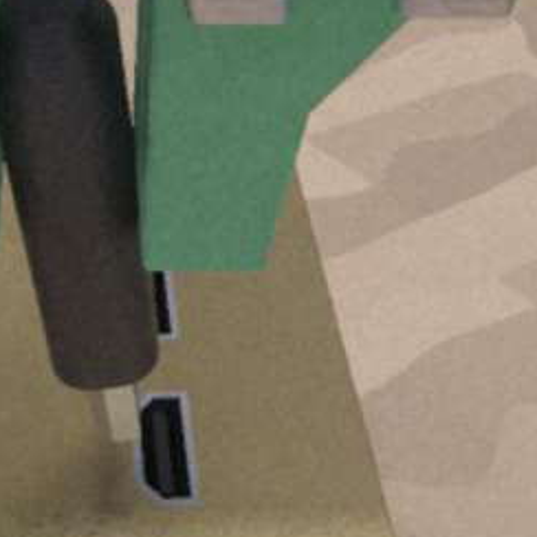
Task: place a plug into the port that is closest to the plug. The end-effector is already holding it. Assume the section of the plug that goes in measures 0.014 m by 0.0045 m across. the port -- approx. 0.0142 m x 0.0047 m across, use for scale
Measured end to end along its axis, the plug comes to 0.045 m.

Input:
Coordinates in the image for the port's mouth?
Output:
[163, 446]
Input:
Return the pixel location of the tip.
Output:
[116, 391]
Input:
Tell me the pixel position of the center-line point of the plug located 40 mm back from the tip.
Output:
[52, 40]
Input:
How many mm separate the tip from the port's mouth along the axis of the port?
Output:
6.9 mm
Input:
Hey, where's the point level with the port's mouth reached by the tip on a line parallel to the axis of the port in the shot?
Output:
[115, 436]
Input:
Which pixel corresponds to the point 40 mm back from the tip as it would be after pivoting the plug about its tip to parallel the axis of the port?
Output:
[124, 34]
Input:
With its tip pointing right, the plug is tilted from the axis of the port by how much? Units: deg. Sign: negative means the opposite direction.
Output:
+8.1
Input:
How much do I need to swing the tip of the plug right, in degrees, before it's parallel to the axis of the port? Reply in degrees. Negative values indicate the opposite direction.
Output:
-8.1
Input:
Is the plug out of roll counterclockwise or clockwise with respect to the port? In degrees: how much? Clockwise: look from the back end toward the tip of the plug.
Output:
Clockwise, 1.3°
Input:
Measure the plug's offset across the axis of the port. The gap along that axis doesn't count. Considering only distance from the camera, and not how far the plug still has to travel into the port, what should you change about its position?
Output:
Move it closer to the camera
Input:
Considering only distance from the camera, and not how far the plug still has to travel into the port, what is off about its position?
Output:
It is too far from the camera
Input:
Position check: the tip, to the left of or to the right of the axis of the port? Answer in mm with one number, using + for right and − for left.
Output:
-5.1
